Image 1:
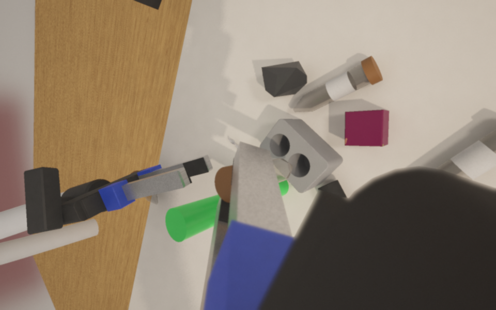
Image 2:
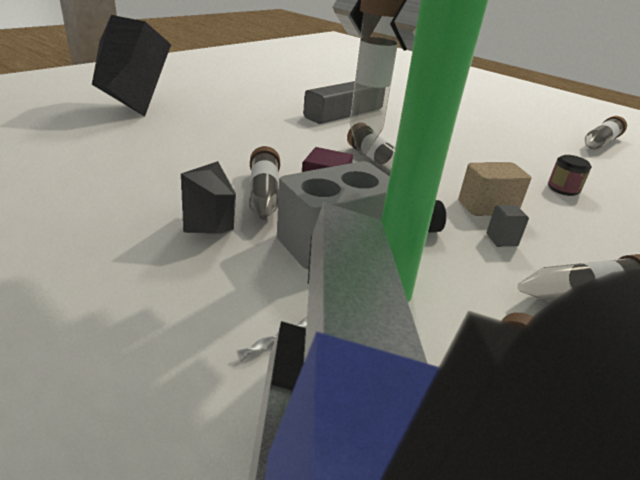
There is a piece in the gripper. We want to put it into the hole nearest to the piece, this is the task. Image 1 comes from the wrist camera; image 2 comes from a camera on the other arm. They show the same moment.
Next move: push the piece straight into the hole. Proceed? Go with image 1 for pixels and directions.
Yes. It's lined up and straight, so push it straight in.
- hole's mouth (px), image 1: (298, 165)
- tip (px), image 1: (290, 166)
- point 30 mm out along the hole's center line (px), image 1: (280, 170)
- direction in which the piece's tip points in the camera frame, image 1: [0.63, -0.09, 0.77]
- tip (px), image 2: (362, 153)
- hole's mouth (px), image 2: (360, 179)
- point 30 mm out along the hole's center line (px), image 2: (367, 126)
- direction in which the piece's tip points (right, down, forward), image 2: [-0.09, 0.83, 0.55]
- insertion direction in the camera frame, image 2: [-0.09, 0.83, 0.55]
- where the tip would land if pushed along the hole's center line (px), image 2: (358, 179)
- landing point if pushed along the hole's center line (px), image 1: (298, 164)
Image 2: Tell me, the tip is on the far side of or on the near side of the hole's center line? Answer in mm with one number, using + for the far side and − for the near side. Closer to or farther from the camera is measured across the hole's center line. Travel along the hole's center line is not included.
+0.2
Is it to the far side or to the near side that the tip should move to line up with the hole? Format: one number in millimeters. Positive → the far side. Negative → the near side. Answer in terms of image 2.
-0.2
